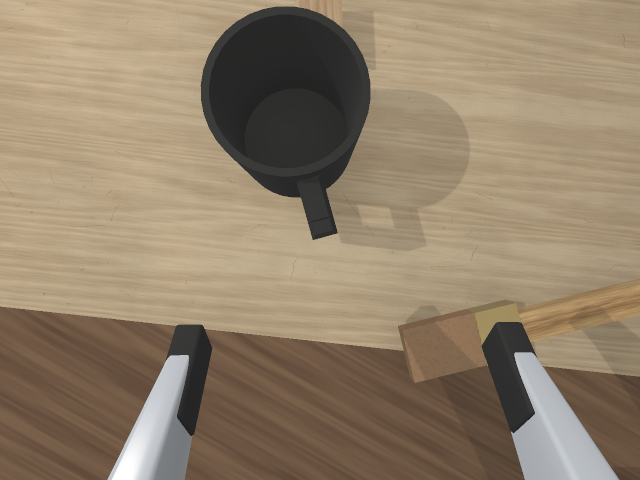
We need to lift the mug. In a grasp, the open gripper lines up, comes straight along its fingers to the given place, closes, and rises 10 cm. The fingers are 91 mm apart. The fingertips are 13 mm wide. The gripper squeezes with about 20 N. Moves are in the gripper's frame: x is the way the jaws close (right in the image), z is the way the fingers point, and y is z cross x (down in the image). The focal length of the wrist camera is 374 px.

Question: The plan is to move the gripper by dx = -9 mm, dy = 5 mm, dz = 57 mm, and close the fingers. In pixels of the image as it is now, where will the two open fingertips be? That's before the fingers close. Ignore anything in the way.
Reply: (216, 228) and (421, 227)

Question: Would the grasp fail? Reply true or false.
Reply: true
